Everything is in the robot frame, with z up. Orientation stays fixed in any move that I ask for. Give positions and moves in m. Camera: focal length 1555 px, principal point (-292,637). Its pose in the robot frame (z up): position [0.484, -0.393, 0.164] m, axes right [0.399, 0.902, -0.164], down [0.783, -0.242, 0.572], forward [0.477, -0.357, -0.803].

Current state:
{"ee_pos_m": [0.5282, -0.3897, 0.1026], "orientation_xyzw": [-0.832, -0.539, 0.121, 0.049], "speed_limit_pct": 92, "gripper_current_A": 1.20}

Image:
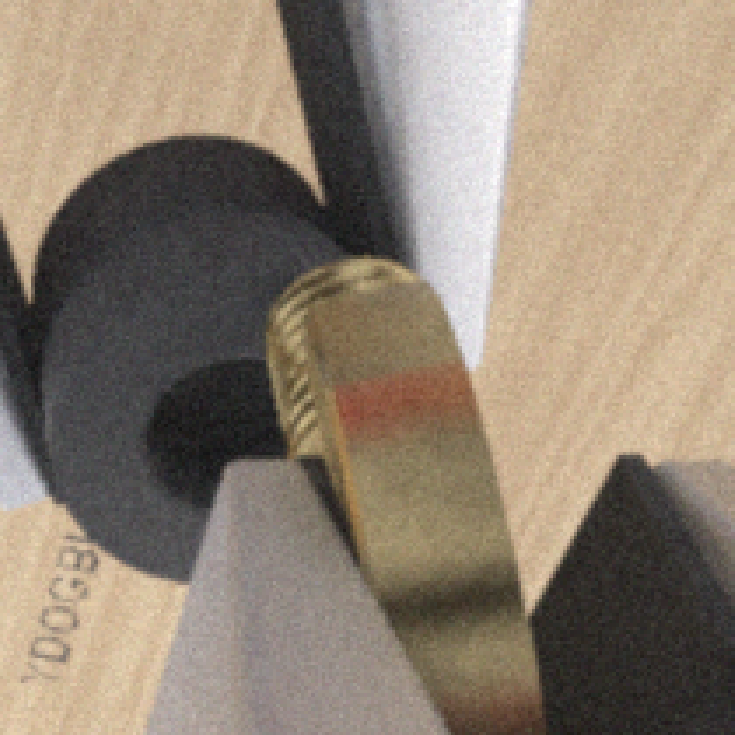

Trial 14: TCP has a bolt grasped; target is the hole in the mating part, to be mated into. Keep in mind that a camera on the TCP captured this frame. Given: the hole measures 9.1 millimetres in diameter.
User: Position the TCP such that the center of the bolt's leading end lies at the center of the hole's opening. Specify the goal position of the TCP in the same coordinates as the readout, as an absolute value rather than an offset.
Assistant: [0.5336, -0.3964, 0.1017]
